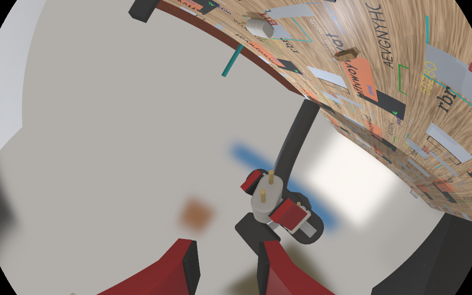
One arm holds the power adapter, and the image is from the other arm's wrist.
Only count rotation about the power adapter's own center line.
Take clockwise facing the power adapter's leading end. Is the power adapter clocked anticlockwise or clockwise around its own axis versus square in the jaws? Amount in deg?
anticlockwise, 26 degrees
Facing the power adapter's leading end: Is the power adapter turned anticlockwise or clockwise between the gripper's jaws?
anticlockwise
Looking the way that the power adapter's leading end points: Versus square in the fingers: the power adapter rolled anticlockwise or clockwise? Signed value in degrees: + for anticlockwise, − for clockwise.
-26
